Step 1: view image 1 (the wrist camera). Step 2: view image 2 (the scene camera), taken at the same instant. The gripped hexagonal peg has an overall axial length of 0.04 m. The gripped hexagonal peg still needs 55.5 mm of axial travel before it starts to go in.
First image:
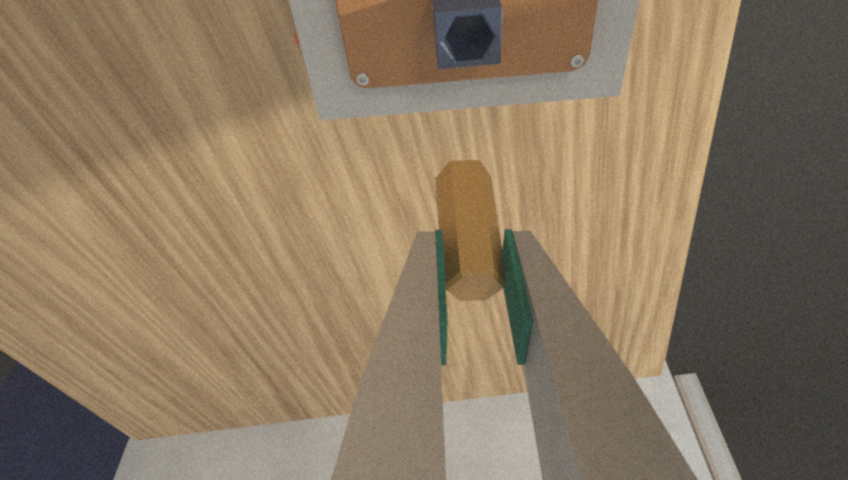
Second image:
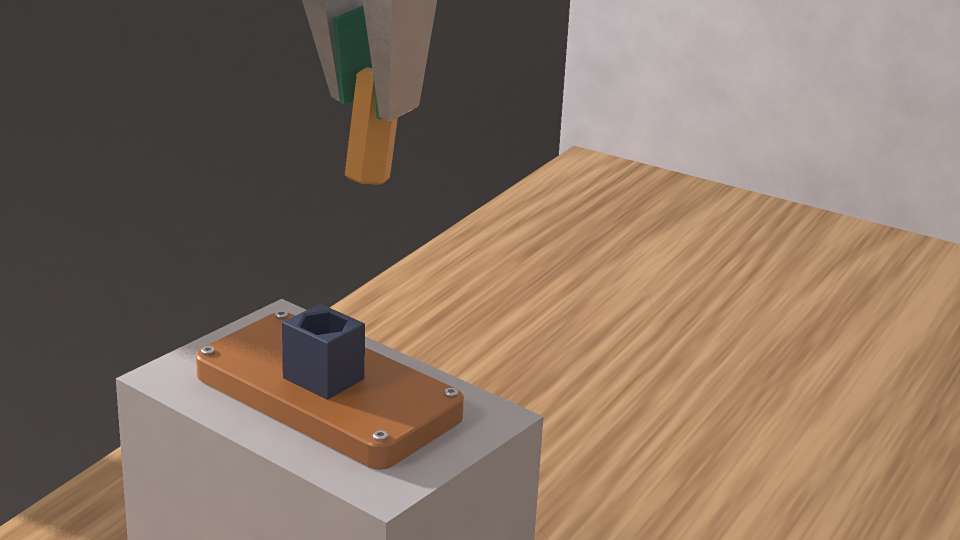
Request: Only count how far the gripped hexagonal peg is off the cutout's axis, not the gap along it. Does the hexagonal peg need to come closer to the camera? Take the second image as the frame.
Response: Yes.
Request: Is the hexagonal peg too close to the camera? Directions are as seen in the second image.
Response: No.
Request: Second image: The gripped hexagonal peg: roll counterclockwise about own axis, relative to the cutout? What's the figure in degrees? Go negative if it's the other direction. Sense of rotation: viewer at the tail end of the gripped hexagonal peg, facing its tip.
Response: -4.4
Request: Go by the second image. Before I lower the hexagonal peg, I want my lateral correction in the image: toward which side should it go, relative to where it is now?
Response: The left.
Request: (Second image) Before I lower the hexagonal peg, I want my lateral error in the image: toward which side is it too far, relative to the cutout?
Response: The right.
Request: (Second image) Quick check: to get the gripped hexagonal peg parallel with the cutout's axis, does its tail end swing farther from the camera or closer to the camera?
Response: closer
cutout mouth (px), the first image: (468, 40)
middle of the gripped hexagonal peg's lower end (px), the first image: (462, 174)
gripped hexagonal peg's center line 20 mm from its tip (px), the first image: (468, 227)
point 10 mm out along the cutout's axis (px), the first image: (471, 53)
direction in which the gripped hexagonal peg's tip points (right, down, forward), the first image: [-0.04, -0.82, 0.57]
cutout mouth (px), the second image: (323, 322)
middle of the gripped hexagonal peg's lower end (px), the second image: (367, 179)
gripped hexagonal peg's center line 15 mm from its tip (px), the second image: (372, 139)
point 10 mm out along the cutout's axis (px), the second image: (323, 298)
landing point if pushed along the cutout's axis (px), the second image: (365, 312)
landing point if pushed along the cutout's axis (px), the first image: (452, 82)
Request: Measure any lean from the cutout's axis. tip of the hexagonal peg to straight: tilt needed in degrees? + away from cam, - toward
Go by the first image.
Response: +9.6°
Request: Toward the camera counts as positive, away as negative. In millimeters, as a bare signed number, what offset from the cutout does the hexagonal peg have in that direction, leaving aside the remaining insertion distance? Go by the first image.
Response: -15.3
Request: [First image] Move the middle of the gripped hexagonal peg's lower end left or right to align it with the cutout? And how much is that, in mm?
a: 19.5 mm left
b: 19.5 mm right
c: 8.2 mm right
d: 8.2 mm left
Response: c
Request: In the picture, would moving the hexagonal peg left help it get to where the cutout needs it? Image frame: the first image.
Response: No
